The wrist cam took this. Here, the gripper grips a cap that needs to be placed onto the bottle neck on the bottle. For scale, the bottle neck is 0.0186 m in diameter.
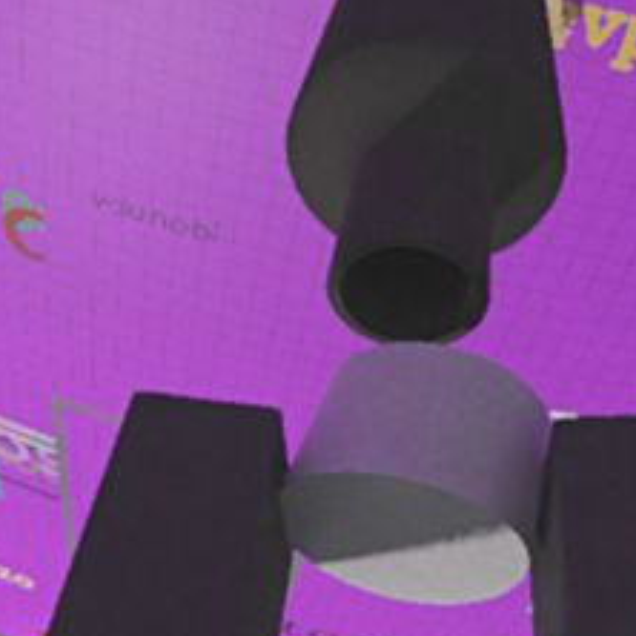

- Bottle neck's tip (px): (407, 297)
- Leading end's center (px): (437, 417)
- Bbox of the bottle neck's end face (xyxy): [325, 235, 490, 351]
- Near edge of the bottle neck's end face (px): (412, 235)
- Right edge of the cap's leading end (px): (550, 438)
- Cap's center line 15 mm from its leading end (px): (400, 536)
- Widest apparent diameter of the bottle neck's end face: 166 px
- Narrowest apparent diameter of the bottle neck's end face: 115 px
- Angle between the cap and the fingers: 11.7 deg
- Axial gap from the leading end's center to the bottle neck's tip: 14.8 mm
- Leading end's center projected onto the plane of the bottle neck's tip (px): (445, 318)
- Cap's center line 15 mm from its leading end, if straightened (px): (426, 540)
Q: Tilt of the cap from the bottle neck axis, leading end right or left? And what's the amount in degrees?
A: Right, 9.0 deg
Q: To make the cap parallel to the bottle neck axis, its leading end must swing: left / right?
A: Left
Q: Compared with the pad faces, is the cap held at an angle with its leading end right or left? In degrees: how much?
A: Right, 11.7 deg
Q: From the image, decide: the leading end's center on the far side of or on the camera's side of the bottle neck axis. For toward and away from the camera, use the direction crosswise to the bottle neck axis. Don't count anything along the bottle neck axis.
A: Far side
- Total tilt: 9.0 deg
